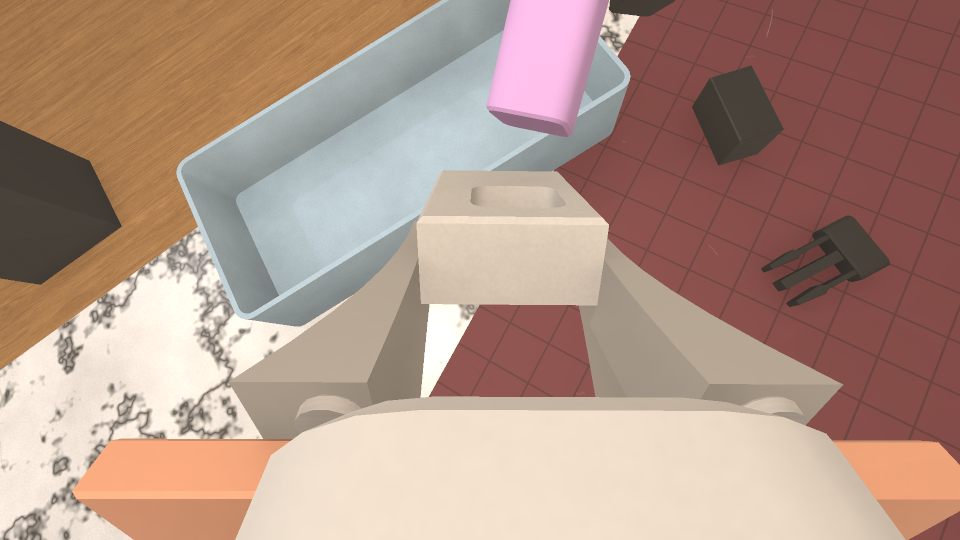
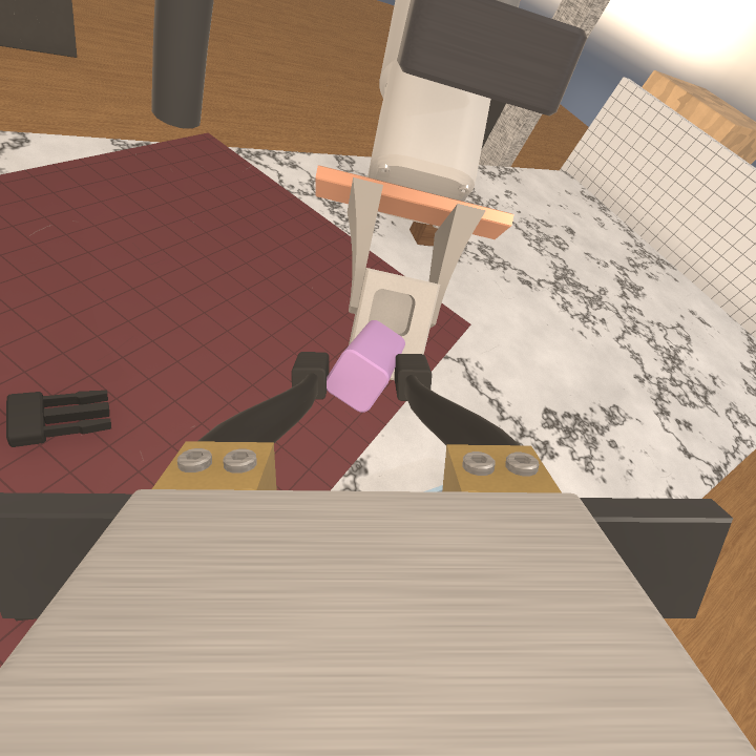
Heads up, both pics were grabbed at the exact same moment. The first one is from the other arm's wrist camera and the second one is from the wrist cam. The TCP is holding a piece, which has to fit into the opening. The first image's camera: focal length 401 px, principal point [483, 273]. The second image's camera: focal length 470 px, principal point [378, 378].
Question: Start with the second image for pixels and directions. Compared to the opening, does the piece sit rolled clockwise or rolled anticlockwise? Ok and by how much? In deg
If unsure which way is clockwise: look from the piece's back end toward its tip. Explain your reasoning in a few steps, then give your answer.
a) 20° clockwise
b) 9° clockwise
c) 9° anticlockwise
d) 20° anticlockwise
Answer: Across its tip, its midline runs from [362, 334] to [395, 356]
Matched to the opening, that would run from [359, 340] to [398, 350]
So it's rolled about 20° clockwise
Answer: a
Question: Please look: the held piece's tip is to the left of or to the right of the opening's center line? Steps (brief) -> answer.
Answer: Tip at [378, 345], opening at [391, 312]
Gap along the axis ≈ 12.4 mm
Pushed straight in, it lands at [376, 341]
Its miss has a component of 15.1 px to the left
Scale that way ≈ 2.37 px/mm
Offset = 15.1 / 2.37 = 6.4 mm
Answer: Left
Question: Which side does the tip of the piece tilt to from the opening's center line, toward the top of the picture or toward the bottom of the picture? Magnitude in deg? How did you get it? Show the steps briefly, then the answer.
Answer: Tip at [378, 345]
30 mm back along its center line: [363, 370]
If it were straight, that would be at [386, 358]
The difference has a component of 12.2 px toward the bottom of the picture
At about 2.92 px/mm, that's 12.2 / 2.92 = 4.2 mm
Its back end leans asin(4.2 / 30) = 8° that way, so its tip points toward the top of the picture
Answer: Up, 8°
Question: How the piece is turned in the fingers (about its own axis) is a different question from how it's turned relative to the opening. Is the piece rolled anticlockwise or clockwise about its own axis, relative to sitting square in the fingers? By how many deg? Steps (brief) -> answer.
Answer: Across its tip, its midline runs from [362, 334] to [395, 356]
Square in the fingers, that would run from [359, 344] to [398, 347]
So it's rolled about 31° clockwise
Answer: Clockwise, 31°
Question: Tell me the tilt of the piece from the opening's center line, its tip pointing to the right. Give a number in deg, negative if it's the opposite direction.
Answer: 15
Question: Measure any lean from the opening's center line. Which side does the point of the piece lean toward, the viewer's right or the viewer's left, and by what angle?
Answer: The viewer's right, 15°
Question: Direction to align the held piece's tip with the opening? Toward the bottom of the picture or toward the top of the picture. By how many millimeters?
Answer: Up, 12.0 mm
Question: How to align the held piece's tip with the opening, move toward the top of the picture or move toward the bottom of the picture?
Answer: Up
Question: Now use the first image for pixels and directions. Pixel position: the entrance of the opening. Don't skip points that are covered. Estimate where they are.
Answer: [515, 195]
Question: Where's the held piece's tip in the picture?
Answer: [530, 124]
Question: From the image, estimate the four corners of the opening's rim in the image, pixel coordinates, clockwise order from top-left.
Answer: [471, 185], [552, 186], [569, 208], [470, 206]
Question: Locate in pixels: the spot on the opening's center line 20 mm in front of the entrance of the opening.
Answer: [521, 84]
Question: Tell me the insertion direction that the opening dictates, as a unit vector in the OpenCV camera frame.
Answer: [-0.01, 0.91, 0.41]
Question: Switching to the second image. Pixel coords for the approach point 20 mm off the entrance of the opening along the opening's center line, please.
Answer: [397, 316]
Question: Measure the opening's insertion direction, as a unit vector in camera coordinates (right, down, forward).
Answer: [-0.08, -0.21, 0.97]
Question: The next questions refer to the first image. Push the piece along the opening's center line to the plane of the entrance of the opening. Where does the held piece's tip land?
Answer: [527, 182]
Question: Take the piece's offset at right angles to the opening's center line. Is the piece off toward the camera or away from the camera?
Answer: away from the camera
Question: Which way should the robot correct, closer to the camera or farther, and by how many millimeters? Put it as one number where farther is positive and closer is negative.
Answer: -13.4 mm
